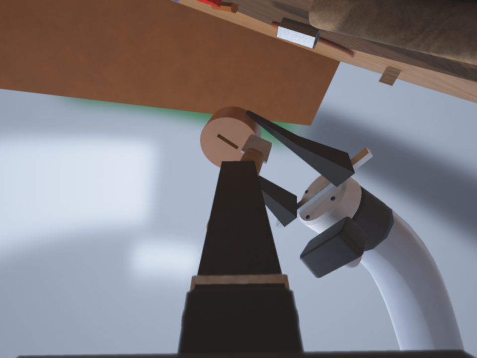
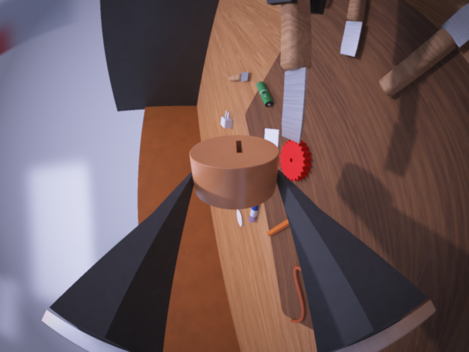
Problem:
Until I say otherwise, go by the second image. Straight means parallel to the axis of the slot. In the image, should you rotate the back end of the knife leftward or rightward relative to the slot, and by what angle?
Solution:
Leftward, 2°

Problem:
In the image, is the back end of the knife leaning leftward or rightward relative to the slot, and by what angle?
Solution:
Rightward, 2°

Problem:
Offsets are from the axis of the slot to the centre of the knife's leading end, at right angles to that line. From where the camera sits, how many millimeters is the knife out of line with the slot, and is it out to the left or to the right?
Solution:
29.1 mm, to the right

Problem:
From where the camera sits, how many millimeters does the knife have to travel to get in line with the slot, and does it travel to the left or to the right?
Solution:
29.1 mm, to the left

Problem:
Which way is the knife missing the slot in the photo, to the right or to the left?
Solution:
It's missing it to the right.

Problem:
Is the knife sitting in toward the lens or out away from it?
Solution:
in

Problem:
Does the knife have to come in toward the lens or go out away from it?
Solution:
out

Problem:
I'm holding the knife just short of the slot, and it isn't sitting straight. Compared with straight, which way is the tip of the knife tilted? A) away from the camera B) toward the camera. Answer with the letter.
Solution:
B
